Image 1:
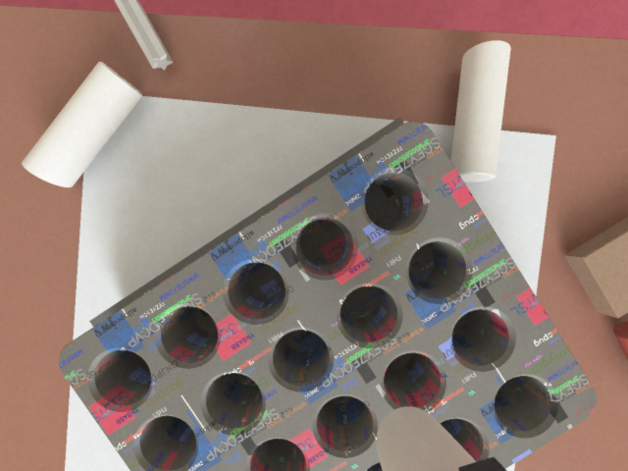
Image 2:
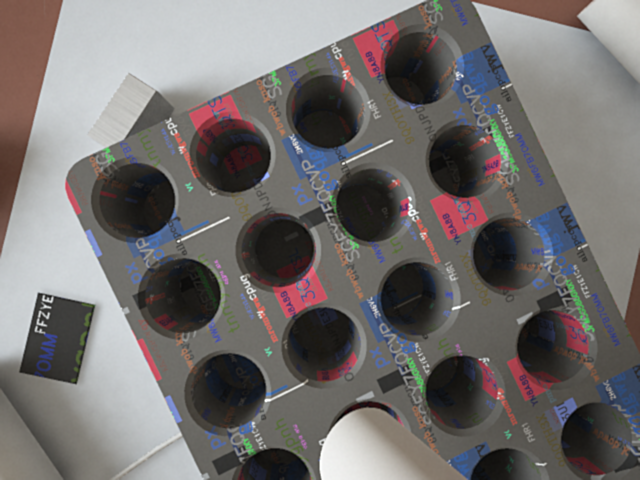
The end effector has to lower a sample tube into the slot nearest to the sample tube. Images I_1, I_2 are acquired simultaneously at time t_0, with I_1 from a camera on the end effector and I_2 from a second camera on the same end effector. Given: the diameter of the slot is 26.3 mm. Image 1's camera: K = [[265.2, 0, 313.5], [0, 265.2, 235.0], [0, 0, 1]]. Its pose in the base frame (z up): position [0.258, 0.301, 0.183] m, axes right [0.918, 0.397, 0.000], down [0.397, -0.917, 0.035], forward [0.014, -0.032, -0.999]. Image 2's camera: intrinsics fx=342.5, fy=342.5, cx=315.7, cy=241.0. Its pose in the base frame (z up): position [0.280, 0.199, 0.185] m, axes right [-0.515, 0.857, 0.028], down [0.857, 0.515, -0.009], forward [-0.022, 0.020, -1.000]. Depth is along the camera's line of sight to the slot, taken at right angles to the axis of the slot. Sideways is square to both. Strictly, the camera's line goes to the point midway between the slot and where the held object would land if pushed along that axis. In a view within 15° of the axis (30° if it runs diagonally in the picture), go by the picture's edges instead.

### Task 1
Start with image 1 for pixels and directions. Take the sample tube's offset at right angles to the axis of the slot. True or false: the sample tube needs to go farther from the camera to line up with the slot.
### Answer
False

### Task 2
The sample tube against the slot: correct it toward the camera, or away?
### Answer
toward the camera

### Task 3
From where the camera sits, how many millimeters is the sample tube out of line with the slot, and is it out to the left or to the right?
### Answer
12.6 mm, to the left

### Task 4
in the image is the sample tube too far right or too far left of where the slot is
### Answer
too far left

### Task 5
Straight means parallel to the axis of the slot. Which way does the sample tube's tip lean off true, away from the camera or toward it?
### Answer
Away

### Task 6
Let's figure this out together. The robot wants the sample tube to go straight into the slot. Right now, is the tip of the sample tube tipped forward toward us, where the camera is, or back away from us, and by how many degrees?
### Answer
Back away from us, 17 degrees.

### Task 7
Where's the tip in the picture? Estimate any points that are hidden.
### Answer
[411, 445]

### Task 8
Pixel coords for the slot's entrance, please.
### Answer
[413, 383]

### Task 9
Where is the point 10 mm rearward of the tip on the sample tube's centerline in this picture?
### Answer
[420, 460]

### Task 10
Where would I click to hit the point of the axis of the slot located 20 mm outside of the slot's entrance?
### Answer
[433, 414]

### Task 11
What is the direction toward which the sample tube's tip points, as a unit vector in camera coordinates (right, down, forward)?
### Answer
[0.06, 0.27, 0.96]

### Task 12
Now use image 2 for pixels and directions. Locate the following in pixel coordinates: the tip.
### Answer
[361, 453]

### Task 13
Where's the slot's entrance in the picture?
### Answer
[369, 441]

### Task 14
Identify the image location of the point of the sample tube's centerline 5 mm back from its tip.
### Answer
[370, 463]

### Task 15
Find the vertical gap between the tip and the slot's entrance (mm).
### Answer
24.7

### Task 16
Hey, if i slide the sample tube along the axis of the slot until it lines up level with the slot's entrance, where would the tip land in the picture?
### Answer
[350, 410]

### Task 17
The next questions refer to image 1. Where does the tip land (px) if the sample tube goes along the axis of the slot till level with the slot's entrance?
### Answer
[391, 400]
